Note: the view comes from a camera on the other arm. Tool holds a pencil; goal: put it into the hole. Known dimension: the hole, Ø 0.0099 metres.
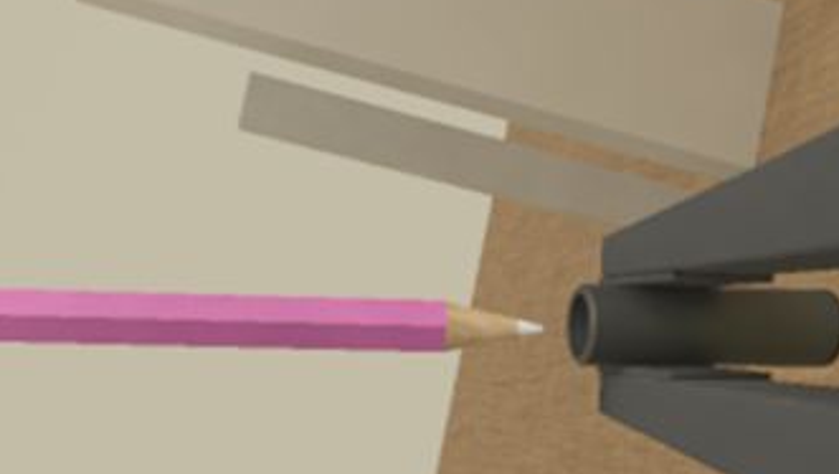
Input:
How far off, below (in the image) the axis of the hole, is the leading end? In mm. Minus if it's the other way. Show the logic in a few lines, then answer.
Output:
Leading end at (541, 329), hole at (578, 325)
Gap along the axis ≈ 5.4 mm
Pushed straight in, it lands at (575, 329)
Its miss has a component of 4.7 px down in the image
Scale that way ≈ 6.46 px/mm
Offset = 4.7 / 6.46 = 0.7 mm
=> 0.7

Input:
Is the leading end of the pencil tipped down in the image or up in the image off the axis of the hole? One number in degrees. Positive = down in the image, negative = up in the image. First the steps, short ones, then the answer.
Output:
Leading end at (541, 329)
50 mm back along its center line: (215, 321)
If it were straight, that would be at (211, 325)
The difference has a component of 4.3 px up in the image
At about 6.73 px/mm, that's 4.3 / 6.73 = 0.6 mm
Its back end leans asin(0.6 / 50) = 1° that way, so its leading end points down in the image
=> 1

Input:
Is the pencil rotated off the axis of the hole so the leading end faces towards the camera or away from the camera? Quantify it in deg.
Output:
Towards, 7°
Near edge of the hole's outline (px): (589, 325)
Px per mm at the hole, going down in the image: 6.5
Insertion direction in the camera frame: [0.98, 0.01, 0.18]
